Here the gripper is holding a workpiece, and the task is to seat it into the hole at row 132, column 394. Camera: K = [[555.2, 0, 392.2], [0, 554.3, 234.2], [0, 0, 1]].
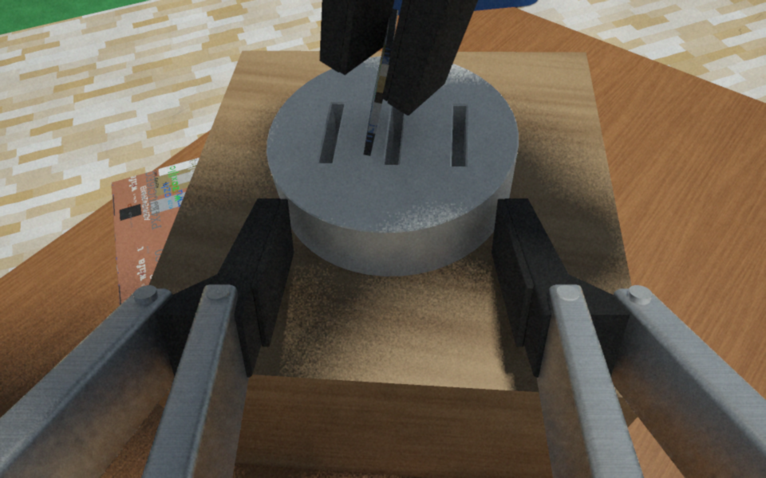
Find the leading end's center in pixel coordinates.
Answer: (371, 127)

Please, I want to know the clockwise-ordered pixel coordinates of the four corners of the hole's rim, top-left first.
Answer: (391, 103), (404, 103), (398, 163), (384, 163)

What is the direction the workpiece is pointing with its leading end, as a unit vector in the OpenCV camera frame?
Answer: [-0.18, 0.57, 0.80]

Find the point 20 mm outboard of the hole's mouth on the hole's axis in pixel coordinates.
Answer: (391, 78)

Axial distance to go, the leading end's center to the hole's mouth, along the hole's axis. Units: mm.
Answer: 2.8 mm

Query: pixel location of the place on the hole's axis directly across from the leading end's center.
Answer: (394, 125)

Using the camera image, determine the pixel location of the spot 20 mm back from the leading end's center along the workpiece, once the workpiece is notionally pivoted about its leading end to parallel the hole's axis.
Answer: (365, 71)

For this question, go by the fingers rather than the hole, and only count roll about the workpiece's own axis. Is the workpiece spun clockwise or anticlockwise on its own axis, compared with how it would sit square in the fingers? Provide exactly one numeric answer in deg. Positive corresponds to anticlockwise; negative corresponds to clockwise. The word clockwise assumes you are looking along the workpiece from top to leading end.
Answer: 30

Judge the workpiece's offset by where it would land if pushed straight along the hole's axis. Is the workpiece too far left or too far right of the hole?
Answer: left

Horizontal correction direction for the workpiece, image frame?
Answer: right

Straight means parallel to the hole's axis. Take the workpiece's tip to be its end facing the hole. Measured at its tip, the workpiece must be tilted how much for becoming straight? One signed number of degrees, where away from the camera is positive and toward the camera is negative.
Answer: -2°

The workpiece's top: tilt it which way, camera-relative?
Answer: Away from the camera.

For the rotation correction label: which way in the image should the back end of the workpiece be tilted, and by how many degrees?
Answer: Left, 14°

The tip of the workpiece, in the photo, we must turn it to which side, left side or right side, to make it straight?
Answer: right
